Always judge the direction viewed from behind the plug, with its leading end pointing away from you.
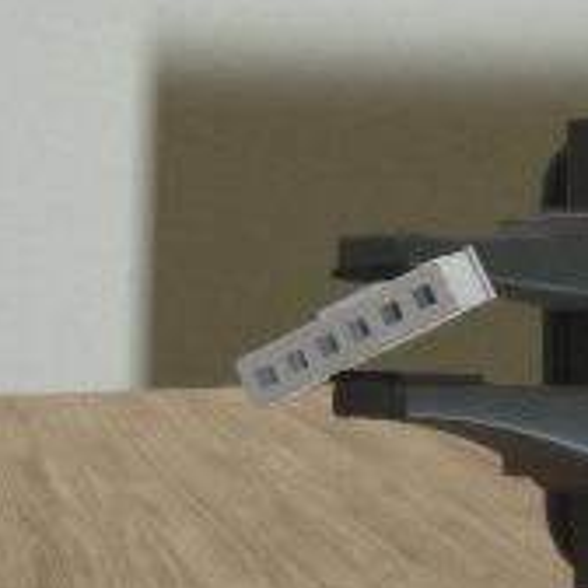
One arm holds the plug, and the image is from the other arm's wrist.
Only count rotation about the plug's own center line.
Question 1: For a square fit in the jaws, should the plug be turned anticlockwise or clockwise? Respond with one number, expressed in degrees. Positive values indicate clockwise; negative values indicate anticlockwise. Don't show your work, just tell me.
-24
